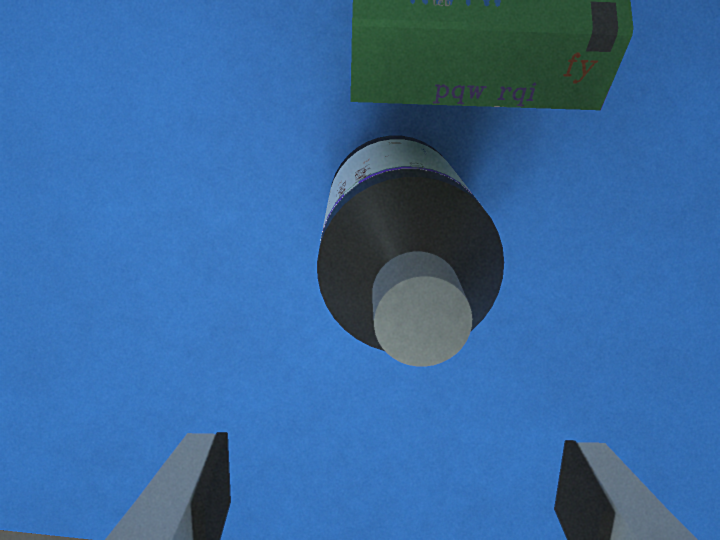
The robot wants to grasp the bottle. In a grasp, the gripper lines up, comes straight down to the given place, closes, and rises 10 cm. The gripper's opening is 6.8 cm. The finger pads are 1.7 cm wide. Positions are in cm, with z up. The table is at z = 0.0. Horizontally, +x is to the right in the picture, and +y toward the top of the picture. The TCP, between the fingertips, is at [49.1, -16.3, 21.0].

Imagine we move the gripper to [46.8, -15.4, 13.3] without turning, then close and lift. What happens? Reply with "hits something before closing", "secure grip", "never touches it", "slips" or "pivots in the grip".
hits something before closing
